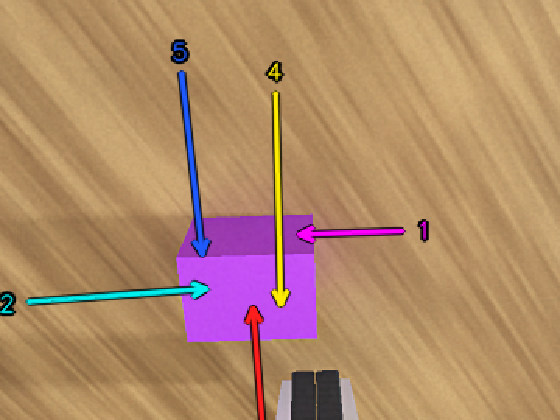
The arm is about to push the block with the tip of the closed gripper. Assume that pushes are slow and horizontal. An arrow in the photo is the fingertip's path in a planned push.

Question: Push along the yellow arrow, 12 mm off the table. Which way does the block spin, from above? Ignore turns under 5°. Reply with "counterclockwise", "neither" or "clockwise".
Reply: clockwise

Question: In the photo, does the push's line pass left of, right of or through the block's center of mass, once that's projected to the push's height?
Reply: Right of it

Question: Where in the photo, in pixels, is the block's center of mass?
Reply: (252, 275)

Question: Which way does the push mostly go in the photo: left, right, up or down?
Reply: down

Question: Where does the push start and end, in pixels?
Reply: From (275, 93) to (280, 304)
